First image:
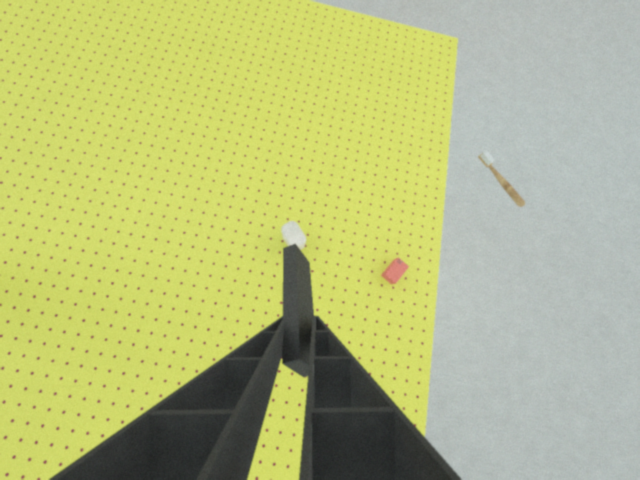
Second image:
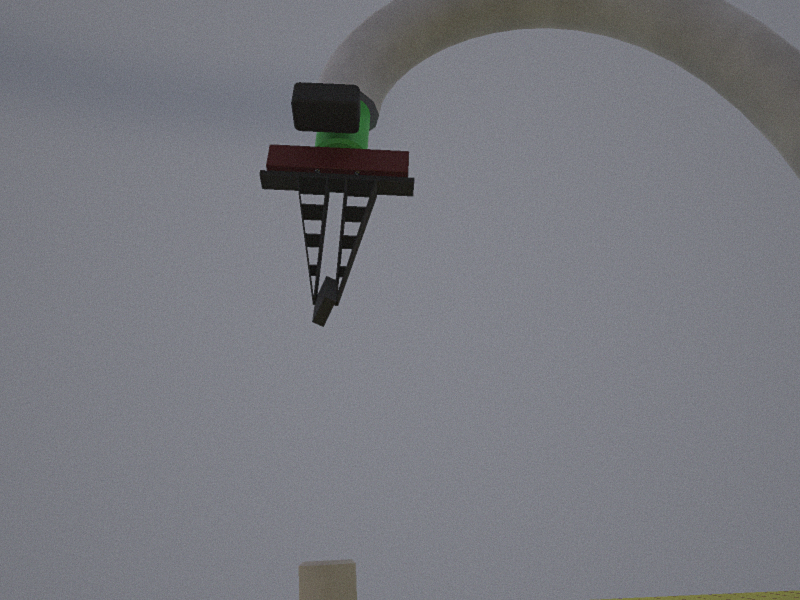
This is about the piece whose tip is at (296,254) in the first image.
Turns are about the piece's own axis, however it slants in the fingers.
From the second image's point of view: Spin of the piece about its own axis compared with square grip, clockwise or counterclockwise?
clockwise
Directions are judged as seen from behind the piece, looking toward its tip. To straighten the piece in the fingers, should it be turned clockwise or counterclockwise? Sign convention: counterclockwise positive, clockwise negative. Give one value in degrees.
-23
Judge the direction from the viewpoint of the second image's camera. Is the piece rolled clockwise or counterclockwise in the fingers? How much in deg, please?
clockwise, 23 degrees
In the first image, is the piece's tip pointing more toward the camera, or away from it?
away
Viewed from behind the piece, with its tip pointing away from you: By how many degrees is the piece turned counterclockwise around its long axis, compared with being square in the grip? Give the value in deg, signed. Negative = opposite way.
23
